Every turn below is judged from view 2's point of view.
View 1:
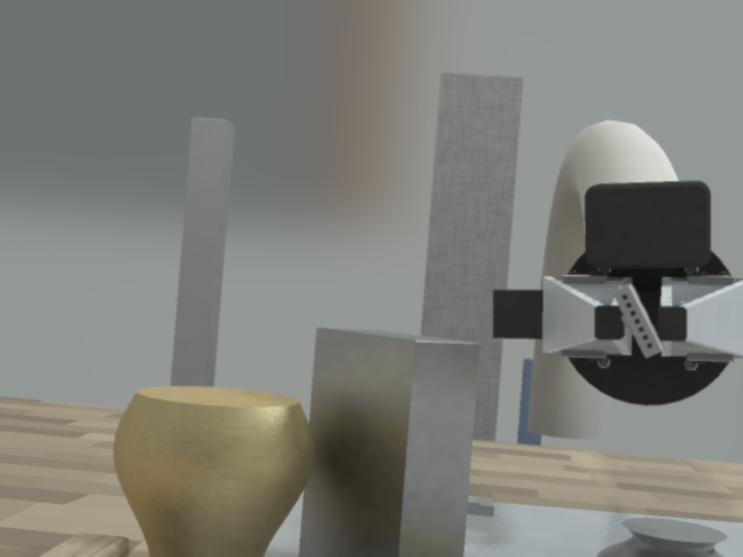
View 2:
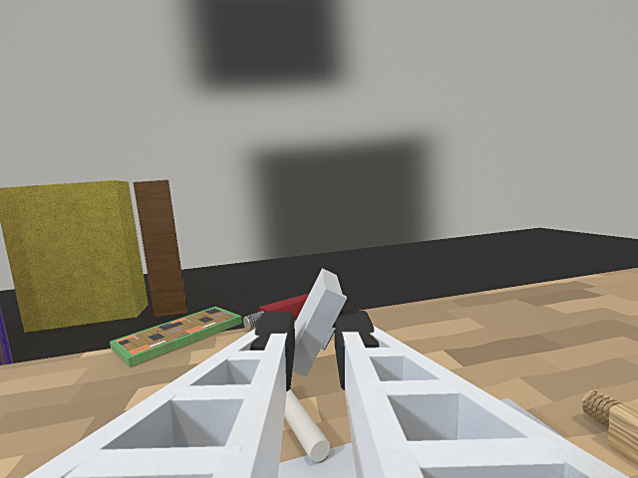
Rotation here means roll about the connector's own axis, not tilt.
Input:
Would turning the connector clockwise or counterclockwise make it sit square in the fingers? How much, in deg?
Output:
27 deg counterclockwise
